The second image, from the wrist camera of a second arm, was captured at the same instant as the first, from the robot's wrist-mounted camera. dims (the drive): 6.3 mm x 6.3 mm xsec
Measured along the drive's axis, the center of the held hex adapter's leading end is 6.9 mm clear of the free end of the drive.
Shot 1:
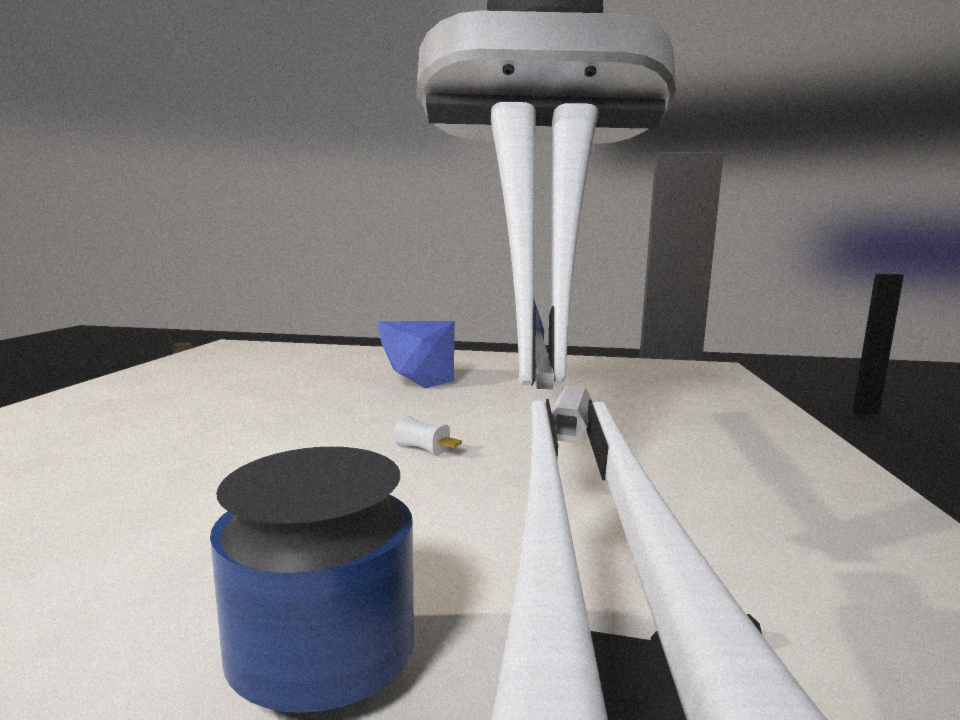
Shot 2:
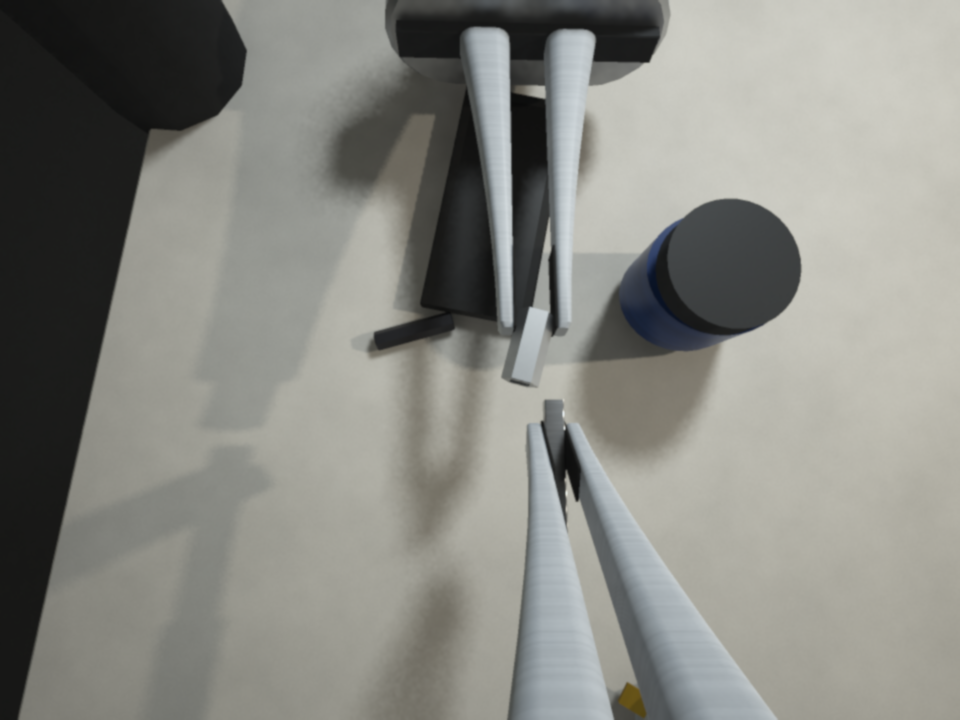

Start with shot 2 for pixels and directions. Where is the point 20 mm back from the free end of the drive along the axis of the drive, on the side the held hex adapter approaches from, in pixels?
(551, 342)

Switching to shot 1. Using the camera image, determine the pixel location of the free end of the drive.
(545, 381)

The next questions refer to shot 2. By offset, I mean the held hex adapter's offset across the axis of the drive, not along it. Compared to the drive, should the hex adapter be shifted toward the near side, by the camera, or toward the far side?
Toward the near side, 4 mm.

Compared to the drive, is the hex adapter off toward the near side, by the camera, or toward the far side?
Toward the far side, 4 mm.

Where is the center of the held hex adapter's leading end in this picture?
(519, 383)

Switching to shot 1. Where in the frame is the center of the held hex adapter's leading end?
(575, 400)

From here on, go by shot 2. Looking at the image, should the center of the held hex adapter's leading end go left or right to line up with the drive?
right

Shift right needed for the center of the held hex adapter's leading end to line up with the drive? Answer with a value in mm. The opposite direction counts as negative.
11

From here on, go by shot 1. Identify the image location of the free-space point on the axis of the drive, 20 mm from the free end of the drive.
(550, 401)

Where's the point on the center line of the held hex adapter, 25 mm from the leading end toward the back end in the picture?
(566, 424)

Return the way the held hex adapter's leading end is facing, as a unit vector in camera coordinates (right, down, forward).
[0.27, -0.24, 0.93]

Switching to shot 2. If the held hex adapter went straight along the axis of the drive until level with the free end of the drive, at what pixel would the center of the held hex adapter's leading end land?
(519, 403)

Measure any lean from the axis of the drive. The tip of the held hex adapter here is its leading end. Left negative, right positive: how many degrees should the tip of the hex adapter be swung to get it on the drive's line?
15°

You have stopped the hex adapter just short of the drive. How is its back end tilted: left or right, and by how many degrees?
Right, 15°

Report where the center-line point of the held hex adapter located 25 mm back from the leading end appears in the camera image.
(536, 314)

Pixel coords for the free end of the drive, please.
(553, 401)

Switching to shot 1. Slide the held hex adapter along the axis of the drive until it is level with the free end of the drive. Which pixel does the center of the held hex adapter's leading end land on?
(572, 393)

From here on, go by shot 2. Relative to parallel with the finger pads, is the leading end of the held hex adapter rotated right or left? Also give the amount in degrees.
left, 15°

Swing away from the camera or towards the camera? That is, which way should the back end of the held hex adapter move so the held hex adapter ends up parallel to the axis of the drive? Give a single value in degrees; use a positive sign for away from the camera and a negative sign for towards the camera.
1
